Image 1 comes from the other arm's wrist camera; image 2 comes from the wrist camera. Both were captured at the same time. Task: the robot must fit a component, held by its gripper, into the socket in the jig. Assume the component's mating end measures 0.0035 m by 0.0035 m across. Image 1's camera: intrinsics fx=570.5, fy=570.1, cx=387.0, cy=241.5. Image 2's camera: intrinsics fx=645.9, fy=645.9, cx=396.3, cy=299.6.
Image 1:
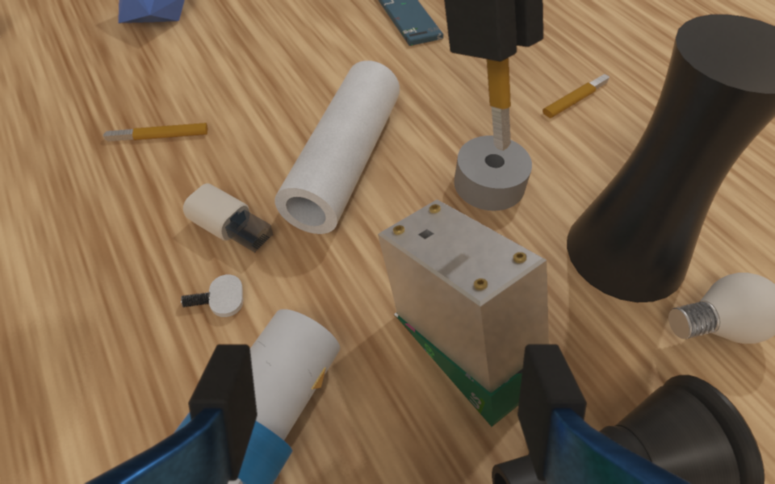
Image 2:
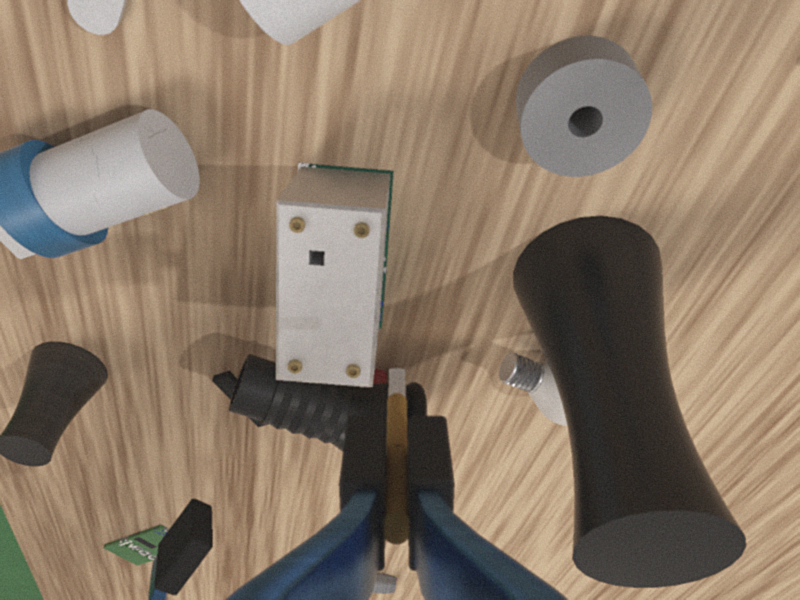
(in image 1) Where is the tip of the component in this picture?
(502, 148)

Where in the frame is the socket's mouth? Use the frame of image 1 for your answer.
(425, 234)

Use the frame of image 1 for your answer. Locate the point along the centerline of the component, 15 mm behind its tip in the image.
(499, 102)

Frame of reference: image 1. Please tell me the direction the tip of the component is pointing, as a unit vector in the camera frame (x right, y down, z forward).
[0.17, 0.79, 0.59]

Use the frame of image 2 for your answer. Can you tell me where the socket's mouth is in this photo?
(316, 258)

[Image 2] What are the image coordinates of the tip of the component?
(397, 372)

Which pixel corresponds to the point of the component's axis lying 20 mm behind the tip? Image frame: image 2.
(396, 423)

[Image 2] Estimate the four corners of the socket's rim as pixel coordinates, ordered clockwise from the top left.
(309, 250), (324, 251), (324, 266), (308, 264)

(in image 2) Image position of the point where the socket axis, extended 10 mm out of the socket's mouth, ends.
(311, 272)

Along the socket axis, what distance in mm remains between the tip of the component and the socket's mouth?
27 mm

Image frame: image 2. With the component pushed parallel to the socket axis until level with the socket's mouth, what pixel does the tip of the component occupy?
(399, 320)

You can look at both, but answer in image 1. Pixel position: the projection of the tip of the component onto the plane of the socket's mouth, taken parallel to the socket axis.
(508, 221)

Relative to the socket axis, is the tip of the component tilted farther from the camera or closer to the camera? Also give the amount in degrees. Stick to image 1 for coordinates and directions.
1° closer

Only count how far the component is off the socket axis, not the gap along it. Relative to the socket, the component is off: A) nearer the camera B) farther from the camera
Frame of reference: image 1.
B

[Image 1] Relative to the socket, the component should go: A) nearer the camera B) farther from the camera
A

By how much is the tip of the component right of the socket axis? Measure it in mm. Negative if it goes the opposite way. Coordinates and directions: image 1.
27

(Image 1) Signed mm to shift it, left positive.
27 mm
